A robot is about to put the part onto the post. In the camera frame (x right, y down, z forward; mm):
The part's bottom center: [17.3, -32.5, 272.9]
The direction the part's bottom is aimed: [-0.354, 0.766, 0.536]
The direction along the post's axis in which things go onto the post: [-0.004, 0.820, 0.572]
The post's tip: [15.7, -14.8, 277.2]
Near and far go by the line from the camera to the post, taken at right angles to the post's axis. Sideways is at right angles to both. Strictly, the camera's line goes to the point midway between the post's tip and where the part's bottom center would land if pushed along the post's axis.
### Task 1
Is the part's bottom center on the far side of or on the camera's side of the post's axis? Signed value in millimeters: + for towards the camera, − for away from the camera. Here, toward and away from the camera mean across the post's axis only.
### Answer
-7
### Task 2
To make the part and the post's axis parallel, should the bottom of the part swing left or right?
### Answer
right
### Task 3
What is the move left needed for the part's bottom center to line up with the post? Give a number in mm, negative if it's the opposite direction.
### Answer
1
